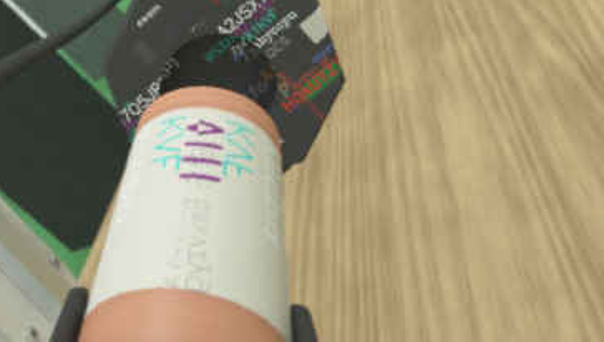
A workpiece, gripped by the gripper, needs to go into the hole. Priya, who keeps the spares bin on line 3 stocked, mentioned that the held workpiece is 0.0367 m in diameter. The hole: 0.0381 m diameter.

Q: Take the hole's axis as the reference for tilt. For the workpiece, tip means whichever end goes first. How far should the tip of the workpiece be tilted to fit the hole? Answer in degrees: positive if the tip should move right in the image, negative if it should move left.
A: -5.5°

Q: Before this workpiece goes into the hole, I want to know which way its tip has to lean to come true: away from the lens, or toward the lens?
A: Away from the lens

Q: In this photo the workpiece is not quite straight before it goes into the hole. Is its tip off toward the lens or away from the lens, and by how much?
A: Toward the lens, 20.7°

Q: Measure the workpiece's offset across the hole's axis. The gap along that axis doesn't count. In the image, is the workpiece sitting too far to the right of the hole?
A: No

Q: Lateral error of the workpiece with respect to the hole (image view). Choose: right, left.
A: Left

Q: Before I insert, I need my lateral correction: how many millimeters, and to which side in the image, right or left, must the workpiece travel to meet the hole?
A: 3.3 mm, right
